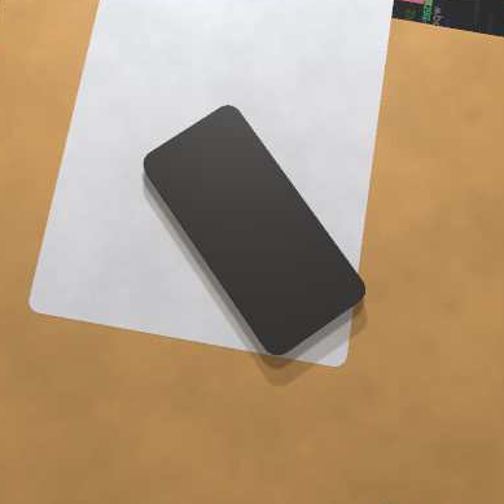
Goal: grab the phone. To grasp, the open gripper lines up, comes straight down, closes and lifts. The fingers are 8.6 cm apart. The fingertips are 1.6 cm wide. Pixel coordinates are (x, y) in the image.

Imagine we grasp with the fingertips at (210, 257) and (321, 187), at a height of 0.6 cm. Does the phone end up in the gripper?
No.
